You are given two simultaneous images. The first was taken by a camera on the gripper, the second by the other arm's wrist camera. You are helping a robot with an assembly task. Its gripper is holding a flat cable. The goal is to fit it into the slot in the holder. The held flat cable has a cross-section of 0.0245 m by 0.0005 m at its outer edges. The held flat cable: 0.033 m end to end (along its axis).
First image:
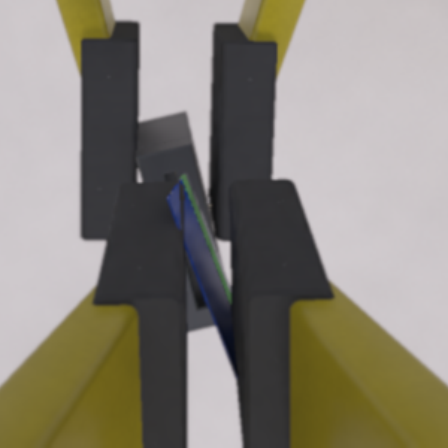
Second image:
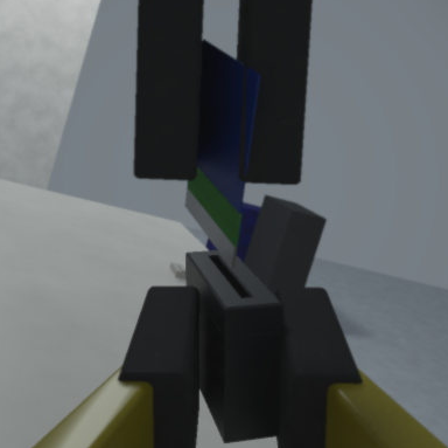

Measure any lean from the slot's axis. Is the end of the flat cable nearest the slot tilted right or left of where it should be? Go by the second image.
left
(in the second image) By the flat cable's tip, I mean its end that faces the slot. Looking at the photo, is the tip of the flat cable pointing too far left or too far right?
It's pointing too far left.
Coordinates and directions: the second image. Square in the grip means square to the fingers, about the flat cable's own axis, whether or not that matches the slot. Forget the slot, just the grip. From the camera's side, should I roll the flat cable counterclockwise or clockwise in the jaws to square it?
clockwise
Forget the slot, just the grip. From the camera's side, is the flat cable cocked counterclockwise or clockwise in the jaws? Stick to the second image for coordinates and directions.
counterclockwise
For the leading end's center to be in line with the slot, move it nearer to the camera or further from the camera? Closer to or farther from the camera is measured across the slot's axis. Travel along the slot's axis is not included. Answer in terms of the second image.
Further
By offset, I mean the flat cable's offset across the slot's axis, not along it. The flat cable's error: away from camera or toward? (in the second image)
Toward the camera.
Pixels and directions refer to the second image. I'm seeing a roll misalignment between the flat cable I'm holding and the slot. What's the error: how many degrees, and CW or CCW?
8° CCW
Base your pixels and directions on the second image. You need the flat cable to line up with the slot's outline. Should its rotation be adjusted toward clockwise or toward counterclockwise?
It should be adjusted toward clockwise.
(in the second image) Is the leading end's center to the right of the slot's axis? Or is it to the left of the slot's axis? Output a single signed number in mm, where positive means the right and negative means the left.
-3.9
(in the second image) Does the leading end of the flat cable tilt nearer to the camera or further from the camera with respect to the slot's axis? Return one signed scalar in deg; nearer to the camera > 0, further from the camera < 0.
-12
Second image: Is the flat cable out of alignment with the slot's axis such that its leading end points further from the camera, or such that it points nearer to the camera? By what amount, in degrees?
12° further
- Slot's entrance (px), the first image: (186, 241)
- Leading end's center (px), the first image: (212, 241)
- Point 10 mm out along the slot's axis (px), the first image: (188, 265)
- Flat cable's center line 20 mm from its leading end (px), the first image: (206, 267)
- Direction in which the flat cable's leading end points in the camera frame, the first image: [0.04, 0.04, 1.00]
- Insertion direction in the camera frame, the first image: [-0.07, -0.17, 0.98]
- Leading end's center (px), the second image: (207, 234)
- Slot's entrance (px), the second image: (228, 274)
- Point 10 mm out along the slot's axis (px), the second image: (229, 222)
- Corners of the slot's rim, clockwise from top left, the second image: (209, 255), (217, 255), (252, 296), (242, 297)
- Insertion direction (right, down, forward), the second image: [-0.01, 0.99, 0.17]
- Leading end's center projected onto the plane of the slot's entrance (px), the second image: (207, 280)
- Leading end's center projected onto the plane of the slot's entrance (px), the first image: (208, 222)
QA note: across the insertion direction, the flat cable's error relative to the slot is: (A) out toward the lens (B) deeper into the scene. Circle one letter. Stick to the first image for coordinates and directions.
A
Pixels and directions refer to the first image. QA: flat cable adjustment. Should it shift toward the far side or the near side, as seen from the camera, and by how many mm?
Far side, 2.9 mm
